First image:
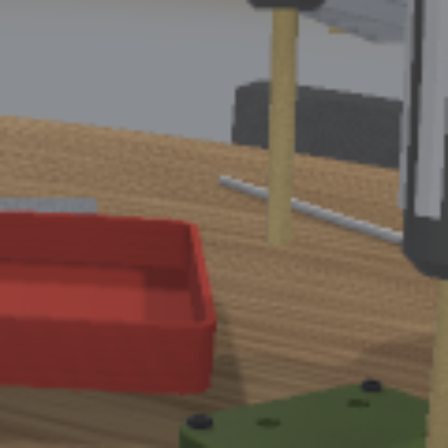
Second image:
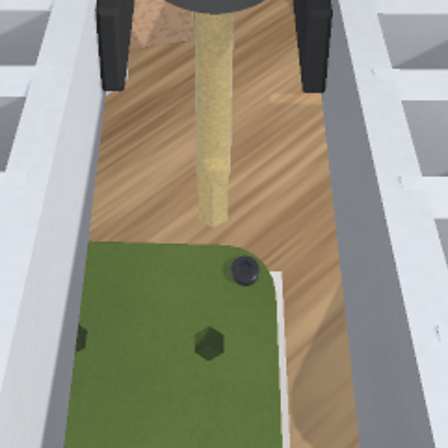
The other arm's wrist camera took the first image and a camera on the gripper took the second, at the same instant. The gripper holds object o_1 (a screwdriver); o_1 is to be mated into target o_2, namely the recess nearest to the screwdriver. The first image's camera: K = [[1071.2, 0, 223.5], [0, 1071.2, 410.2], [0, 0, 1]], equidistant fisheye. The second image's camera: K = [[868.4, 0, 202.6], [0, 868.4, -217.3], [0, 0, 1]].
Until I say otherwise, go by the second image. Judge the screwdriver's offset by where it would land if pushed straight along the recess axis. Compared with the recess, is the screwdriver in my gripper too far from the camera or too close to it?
It's too close to the camera.
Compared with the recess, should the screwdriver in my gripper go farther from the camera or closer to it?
It should go farther from the camera.
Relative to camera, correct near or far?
Far
